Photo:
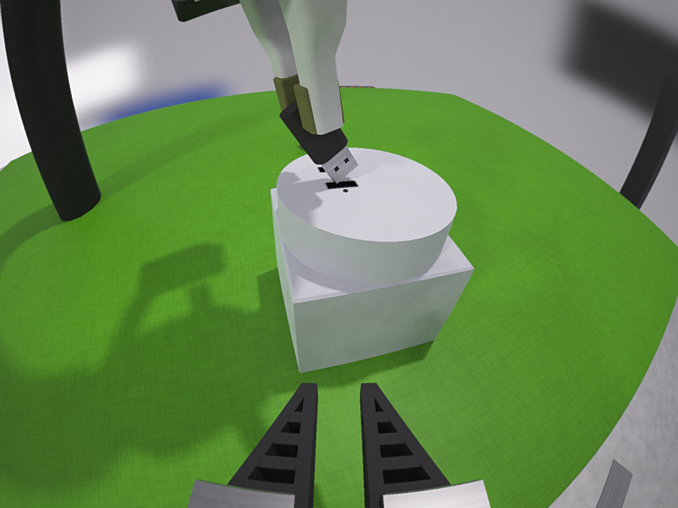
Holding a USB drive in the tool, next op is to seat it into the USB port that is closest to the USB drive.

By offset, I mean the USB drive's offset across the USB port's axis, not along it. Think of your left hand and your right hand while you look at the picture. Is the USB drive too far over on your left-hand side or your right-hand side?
It's too far over on the right-hand side.

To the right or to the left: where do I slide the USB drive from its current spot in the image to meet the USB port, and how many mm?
To the left, 1.0 mm

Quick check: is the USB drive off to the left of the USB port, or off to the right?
It's off to the right.

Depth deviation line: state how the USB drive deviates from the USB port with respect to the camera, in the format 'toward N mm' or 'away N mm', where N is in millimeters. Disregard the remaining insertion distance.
away 3.6 mm

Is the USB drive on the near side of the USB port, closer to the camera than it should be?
No

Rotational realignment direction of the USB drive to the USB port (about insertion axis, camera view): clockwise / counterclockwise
clockwise

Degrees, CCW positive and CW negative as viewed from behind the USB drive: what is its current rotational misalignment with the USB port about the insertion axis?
16°

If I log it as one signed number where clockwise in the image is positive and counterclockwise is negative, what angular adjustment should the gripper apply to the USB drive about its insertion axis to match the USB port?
16°

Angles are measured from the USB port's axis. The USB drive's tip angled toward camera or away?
away

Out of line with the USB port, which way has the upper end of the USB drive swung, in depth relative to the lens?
Toward the lens

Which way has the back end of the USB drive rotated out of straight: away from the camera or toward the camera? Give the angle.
Toward the camera, 13°

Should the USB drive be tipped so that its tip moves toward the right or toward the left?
Its tip should move toward the left.
